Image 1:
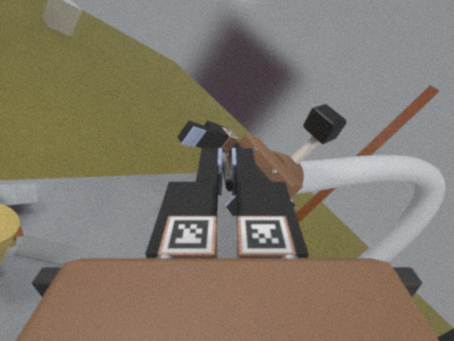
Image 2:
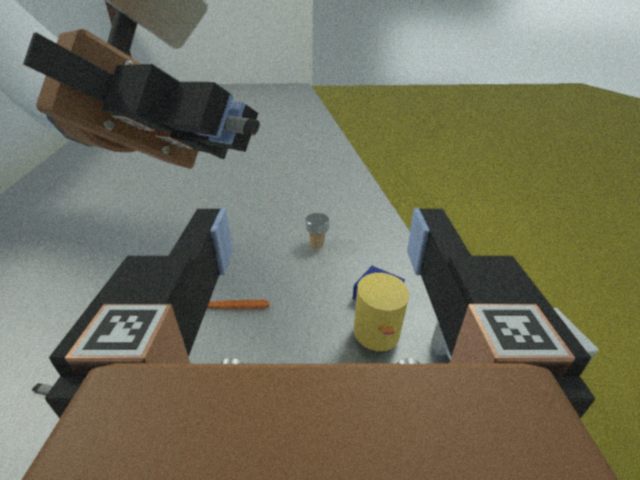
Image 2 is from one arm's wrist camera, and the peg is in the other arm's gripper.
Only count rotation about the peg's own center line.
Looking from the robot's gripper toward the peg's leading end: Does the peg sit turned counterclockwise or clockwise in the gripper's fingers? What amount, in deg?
8 deg counterclockwise
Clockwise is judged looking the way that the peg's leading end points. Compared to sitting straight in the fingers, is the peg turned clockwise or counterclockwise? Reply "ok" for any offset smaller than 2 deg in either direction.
counterclockwise
